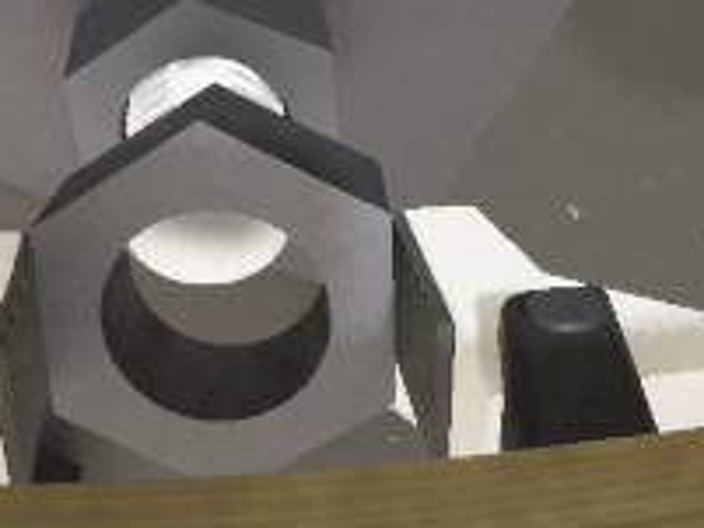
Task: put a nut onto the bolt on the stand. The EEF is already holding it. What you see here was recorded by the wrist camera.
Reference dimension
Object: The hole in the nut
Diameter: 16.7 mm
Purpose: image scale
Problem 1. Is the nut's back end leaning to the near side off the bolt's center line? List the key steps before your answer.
If it were straight, the nut would be seen about 41° from end-on
It's seen about 21° from end-on
Its back end leans 41 - 21 = 20° to the near side, so its leading end points to the far side
Answer: Yes
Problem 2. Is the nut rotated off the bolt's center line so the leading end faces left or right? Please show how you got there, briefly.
Leading end at (227, 254)
10 mm back along its center line: (218, 301)
If it were straight, that would be at (230, 339)
The difference has a component of 11.0 px left
At about 13.24 px/mm, that's 11.0 / 13.24 = 0.8 mm
Its back end leans asin(0.8 / 10) = 5° that way, so its leading end points right
Answer: Right
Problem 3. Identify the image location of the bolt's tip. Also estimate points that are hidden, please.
(206, 222)
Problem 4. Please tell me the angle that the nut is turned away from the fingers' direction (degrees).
7
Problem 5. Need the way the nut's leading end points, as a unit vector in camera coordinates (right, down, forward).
[0.03, -0.25, 0.97]
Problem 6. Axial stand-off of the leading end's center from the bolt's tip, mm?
5.2 mm
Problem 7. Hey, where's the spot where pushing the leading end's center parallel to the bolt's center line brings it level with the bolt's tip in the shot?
(226, 215)
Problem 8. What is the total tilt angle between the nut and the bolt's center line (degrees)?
21
